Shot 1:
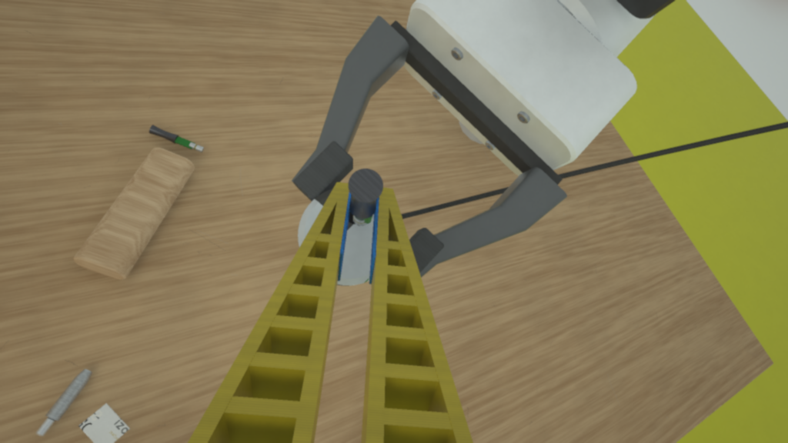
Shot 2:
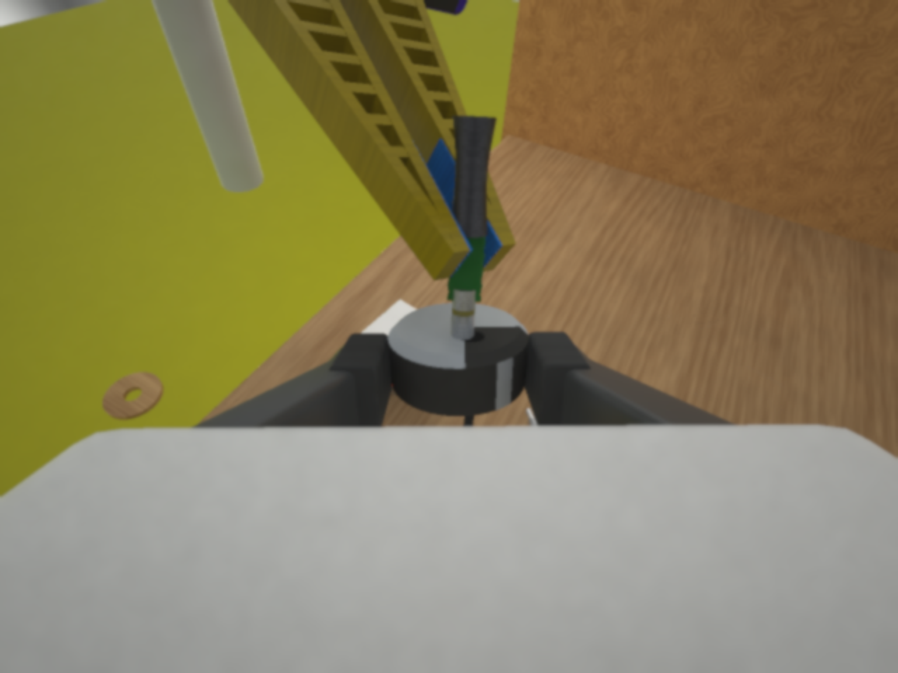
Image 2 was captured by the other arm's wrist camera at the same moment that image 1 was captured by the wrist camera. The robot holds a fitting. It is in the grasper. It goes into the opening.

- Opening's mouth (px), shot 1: (354, 215)
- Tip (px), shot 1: (361, 218)
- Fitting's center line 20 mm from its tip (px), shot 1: (362, 208)
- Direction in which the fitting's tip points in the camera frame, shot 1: [-0.10, 0.17, 0.98]
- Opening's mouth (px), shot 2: (471, 336)
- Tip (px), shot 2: (461, 335)
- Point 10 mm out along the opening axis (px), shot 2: (472, 299)
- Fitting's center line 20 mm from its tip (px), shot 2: (466, 257)
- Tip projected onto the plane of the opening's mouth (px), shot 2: (461, 337)
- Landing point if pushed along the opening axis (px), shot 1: (360, 219)
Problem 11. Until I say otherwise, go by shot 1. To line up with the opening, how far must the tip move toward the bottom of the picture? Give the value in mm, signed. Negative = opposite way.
-1.3
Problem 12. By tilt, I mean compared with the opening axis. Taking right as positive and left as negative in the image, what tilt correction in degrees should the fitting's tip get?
-4°
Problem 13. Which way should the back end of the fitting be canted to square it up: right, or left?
It should be canted right.
